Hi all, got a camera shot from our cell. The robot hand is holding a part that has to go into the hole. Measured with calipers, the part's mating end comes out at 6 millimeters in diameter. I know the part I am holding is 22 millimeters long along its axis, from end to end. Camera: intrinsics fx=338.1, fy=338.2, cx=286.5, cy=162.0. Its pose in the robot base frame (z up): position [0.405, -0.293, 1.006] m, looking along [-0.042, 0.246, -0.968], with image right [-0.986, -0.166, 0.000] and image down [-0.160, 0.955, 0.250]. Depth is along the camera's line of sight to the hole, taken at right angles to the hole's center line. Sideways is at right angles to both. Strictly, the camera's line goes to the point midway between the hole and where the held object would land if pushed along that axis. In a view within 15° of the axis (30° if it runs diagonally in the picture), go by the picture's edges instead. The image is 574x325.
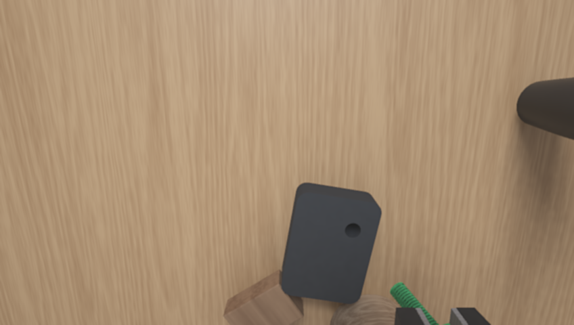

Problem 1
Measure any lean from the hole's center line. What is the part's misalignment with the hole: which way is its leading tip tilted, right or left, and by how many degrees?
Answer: Left, 14 degrees
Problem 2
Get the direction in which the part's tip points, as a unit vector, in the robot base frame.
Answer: [0.44, -0.21, -0.87]
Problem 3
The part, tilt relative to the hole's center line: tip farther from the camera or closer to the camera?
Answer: Closer
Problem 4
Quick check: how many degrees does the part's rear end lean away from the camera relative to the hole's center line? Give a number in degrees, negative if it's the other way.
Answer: 26
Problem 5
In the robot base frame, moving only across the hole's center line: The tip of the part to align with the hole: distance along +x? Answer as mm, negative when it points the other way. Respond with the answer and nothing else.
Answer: 6
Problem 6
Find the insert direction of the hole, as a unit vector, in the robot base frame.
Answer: [0.00, 0.00, -1.00]
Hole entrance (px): [352, 230]
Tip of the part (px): [396, 287]
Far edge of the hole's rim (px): [355, 237]
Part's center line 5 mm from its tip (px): [406, 299]
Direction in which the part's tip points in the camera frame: [-0.40, -0.49, 0.77]
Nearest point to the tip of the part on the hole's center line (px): [377, 288]
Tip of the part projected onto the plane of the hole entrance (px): [366, 230]
